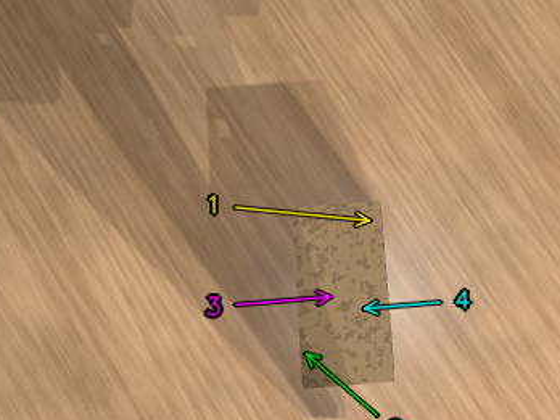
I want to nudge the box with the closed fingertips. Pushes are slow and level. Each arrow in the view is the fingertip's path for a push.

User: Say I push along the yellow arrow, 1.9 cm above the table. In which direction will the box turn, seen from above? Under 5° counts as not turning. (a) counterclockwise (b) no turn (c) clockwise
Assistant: c
